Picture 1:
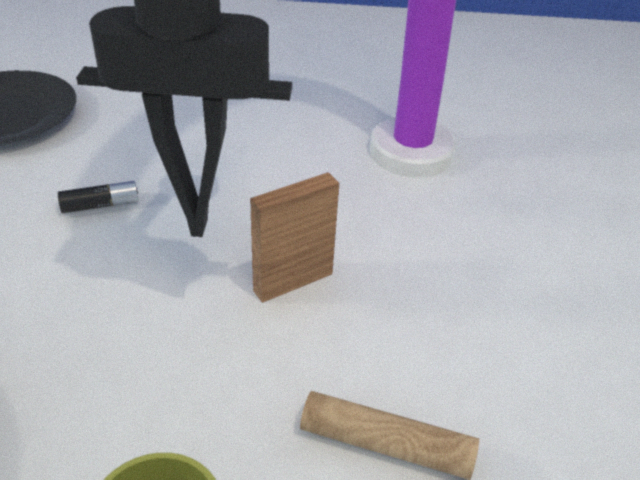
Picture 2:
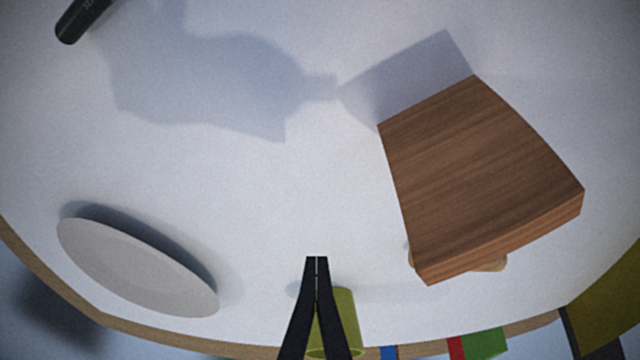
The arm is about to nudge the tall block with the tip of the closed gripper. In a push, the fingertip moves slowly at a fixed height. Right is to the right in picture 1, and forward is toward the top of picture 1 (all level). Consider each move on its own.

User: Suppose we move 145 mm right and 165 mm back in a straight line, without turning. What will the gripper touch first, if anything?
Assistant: Nothing

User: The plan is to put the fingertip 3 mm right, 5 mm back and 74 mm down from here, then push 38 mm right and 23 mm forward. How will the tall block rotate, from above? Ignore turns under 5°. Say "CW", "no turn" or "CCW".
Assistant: no turn

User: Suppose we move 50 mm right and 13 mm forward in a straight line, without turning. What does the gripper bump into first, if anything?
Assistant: The tall block

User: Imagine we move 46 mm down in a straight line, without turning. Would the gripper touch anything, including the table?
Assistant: No
